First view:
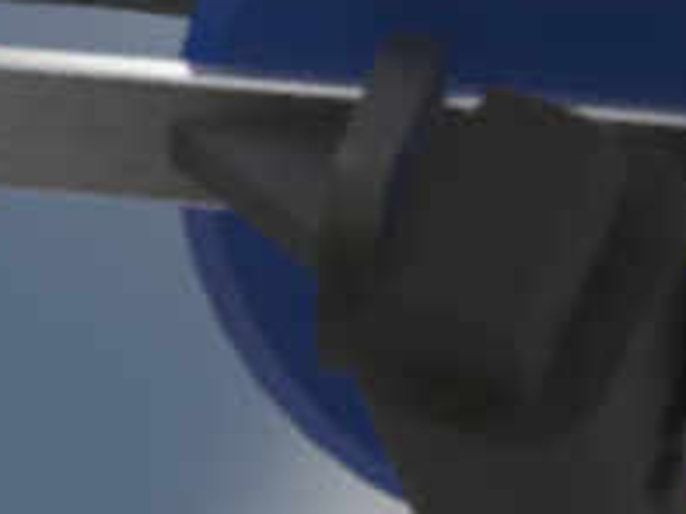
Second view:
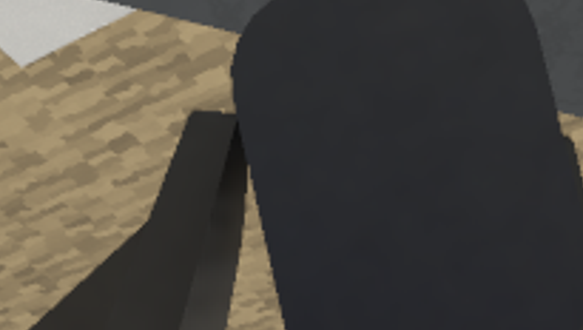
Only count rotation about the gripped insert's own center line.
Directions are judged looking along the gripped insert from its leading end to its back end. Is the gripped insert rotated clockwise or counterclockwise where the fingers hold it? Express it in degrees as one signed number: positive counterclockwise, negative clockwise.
-17
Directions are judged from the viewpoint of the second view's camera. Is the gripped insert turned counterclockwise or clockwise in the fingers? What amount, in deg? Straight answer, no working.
Counterclockwise, 17°
